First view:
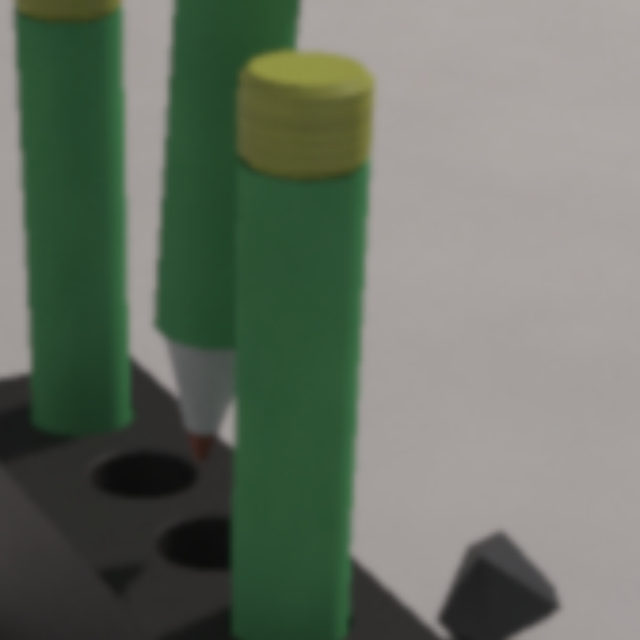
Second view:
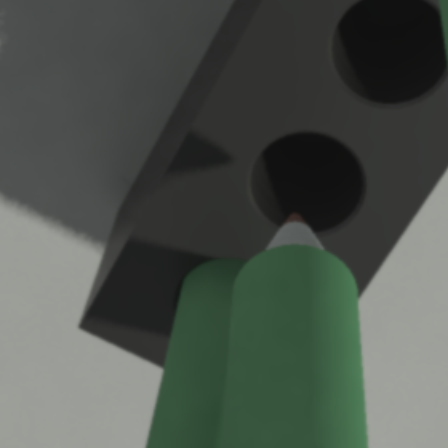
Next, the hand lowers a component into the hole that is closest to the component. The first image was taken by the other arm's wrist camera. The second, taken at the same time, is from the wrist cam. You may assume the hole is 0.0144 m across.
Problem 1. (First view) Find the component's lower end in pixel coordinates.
(200, 459)
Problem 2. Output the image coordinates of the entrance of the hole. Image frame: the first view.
(212, 541)
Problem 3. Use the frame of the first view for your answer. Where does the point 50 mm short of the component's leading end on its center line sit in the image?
(234, 40)
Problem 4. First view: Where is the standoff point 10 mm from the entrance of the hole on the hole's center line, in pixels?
(212, 469)
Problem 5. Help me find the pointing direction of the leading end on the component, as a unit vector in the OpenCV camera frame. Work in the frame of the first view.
[-0.09, 0.82, 0.57]
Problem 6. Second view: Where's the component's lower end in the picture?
(295, 218)
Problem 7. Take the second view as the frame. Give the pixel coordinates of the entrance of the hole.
(306, 185)
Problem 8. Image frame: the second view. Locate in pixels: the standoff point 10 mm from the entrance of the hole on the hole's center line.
(303, 221)
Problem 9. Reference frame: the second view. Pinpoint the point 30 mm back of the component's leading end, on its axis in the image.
(295, 368)
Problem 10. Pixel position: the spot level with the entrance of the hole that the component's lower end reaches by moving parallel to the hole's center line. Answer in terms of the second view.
(299, 177)
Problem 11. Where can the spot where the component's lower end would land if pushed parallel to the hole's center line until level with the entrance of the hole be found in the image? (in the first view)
(200, 541)
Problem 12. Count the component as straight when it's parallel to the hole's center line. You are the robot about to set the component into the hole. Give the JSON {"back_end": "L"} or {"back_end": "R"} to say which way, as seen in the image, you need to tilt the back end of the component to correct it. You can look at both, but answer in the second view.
{"back_end": "L"}
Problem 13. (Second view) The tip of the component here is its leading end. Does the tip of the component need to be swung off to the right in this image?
Yes.
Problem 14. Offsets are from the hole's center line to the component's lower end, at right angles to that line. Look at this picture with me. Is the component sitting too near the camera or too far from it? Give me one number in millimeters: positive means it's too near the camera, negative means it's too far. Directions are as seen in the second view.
+1 mm
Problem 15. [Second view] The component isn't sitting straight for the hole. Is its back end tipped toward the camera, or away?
Away
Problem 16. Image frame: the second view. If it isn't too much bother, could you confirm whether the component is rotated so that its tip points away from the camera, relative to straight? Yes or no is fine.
No
